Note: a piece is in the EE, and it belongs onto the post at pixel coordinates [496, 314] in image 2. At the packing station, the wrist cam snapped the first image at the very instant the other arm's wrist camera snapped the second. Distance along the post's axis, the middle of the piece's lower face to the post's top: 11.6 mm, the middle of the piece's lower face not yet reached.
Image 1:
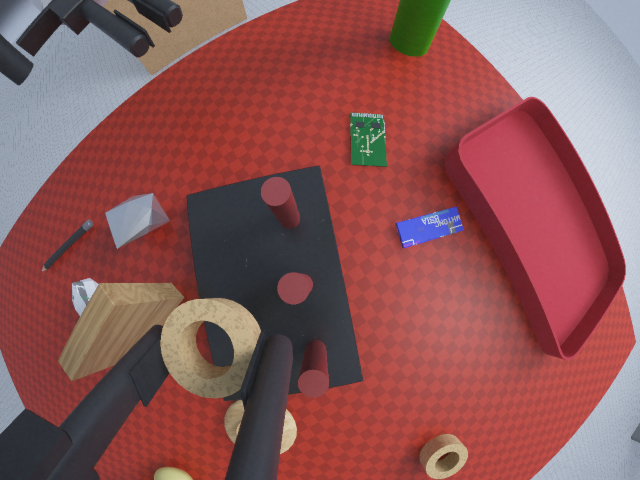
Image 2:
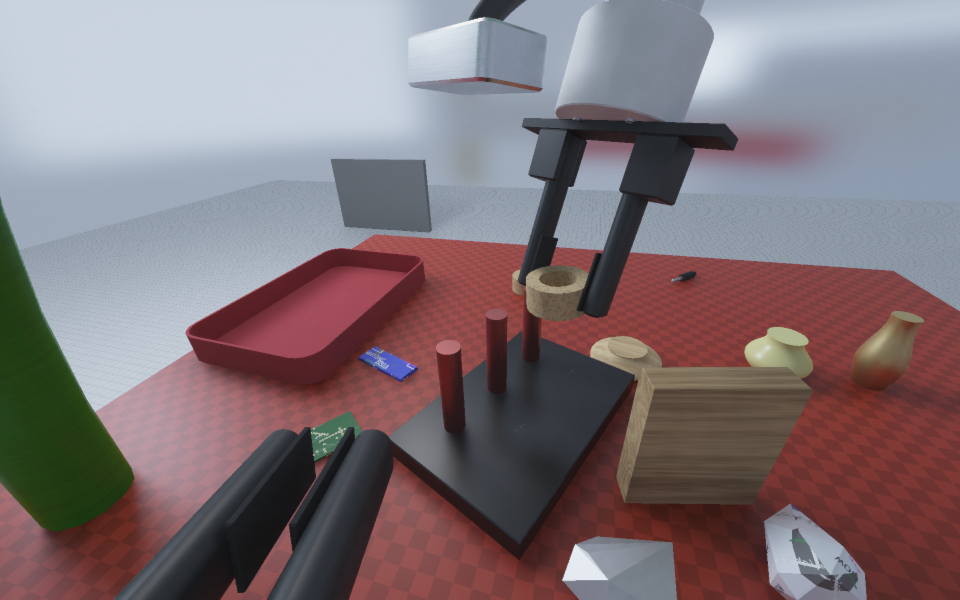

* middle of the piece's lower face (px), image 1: (219, 342)
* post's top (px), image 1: (293, 288)
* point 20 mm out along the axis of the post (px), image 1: (288, 290)
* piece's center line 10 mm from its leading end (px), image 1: (212, 346)
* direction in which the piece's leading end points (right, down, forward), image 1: [-0.05, 0.18, 0.98]
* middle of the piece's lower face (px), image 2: (557, 304)
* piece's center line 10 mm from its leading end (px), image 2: (557, 291)
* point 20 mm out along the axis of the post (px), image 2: (496, 288)
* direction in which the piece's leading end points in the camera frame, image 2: [0.09, 0.87, 0.48]
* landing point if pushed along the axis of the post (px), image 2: (556, 320)
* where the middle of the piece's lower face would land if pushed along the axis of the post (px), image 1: (227, 336)
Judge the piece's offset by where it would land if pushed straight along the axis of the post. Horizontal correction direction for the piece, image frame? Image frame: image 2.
left
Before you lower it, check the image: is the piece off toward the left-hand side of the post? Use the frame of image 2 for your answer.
No
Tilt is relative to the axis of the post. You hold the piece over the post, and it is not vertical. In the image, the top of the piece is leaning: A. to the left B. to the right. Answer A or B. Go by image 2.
A
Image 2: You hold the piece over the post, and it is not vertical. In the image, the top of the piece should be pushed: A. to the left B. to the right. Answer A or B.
B
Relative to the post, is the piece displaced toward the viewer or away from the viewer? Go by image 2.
Toward the viewer
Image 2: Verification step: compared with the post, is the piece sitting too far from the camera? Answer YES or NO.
NO
